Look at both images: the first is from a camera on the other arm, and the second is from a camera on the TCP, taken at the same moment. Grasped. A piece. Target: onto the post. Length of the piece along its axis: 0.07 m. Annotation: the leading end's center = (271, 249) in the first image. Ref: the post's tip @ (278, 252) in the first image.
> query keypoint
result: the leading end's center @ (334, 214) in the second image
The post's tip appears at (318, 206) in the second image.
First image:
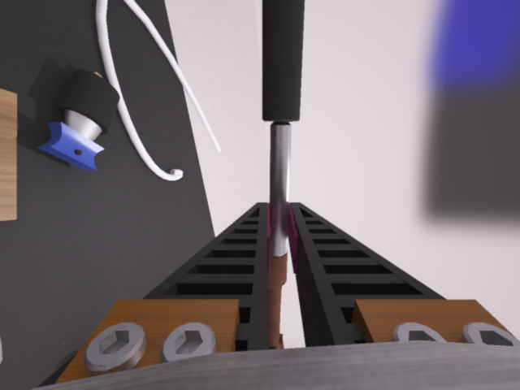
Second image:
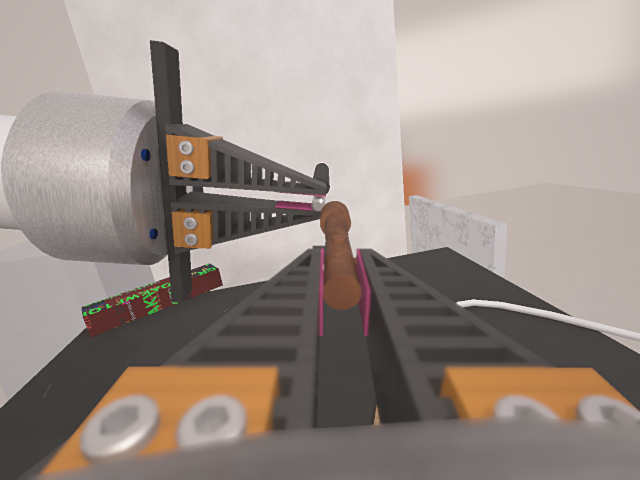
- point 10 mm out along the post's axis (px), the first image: (277, 276)
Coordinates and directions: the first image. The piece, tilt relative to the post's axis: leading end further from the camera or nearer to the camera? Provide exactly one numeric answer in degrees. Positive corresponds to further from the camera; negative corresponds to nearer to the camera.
0
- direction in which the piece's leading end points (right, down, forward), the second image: [-0.01, -0.35, 0.94]
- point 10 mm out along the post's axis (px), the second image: (317, 212)
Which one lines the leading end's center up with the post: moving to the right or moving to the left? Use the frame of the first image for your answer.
right
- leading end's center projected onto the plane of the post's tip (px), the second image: (334, 212)
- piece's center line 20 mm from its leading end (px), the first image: (270, 291)
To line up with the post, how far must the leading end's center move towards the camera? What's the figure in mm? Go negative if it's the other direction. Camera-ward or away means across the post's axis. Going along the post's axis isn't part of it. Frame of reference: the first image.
+7.7
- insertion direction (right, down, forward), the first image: [0.01, -0.96, -0.29]
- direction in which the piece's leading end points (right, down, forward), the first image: [0.01, -0.96, -0.29]
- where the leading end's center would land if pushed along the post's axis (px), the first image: (271, 242)
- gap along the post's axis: 2.9 mm
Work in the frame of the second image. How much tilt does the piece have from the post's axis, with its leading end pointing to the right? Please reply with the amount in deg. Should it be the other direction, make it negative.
0
